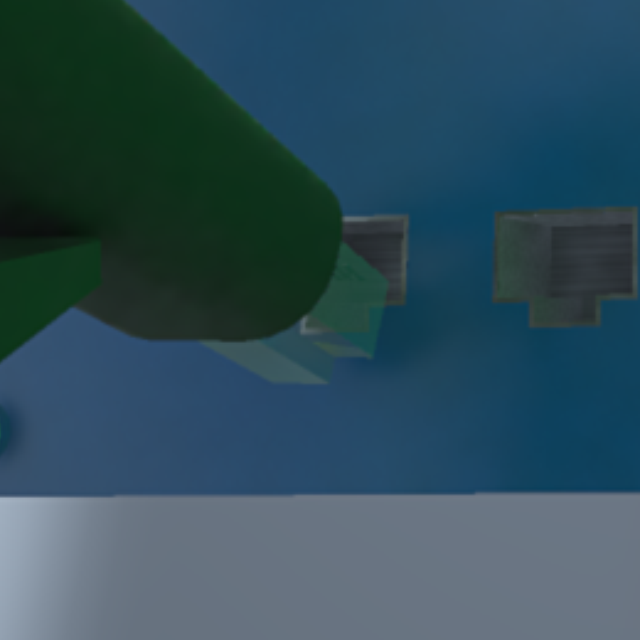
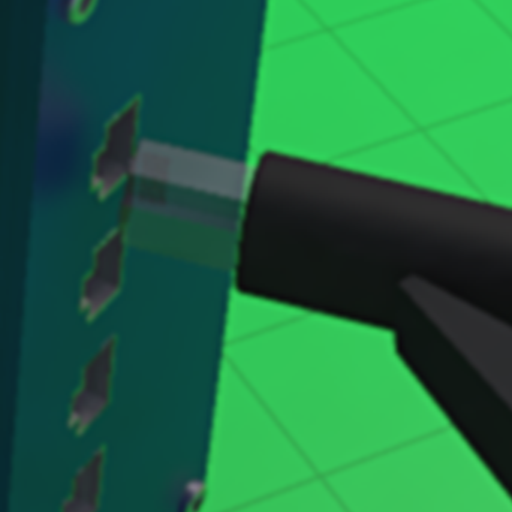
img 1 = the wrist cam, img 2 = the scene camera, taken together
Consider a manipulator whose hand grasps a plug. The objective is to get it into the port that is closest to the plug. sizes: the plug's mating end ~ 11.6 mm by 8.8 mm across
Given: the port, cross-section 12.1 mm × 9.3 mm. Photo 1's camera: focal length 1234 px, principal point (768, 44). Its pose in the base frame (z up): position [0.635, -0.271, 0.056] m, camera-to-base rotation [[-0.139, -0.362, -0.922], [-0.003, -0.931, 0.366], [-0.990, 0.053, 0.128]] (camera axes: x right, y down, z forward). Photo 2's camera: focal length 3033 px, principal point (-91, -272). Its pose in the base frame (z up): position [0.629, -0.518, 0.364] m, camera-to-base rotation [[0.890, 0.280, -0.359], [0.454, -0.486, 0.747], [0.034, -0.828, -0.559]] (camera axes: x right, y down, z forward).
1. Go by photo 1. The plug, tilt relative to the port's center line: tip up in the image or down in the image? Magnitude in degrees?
18.1° down
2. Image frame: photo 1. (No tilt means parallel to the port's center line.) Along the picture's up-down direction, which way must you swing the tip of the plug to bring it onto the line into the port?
Upward
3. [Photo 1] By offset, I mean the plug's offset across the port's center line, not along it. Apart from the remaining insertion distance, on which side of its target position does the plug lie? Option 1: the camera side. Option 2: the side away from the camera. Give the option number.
1
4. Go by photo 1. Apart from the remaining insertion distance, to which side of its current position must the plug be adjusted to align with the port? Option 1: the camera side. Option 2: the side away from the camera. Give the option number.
2
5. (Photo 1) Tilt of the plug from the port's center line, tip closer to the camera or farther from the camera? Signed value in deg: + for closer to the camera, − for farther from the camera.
1.2
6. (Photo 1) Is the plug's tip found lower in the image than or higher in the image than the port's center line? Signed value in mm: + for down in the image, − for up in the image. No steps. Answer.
5
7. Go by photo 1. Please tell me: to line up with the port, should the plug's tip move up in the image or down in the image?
Up
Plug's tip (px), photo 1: (317, 319)
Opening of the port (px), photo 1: (338, 261)
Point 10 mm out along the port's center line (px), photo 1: (280, 257)
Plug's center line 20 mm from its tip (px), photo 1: (191, 231)
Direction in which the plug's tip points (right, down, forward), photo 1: [0.14, 0.50, 0.85]
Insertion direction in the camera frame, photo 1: [0.14, 0.21, 0.97]
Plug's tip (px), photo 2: (129, 191)
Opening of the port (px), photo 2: (119, 148)
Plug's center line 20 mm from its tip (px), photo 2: (288, 230)
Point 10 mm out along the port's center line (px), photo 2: (187, 182)
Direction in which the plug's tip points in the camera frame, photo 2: [-0.95, -0.20, 0.24]
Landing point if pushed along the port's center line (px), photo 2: (96, 174)
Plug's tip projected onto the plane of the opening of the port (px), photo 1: (344, 318)
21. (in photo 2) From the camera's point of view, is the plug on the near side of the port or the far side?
The near side.
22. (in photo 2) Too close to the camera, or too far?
Too close.
